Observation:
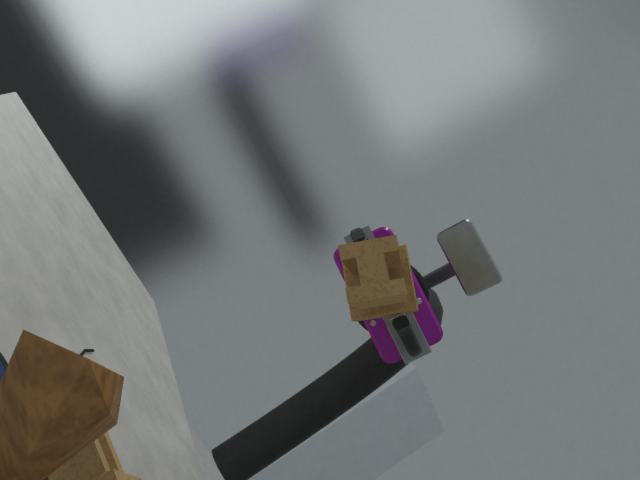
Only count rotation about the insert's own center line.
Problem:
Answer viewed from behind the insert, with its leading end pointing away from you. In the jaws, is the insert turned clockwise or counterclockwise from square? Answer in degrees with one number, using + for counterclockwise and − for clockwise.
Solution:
16.2
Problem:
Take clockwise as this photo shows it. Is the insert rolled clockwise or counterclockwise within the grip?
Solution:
Clockwise
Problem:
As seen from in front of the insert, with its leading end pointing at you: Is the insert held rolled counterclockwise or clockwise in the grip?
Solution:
Clockwise
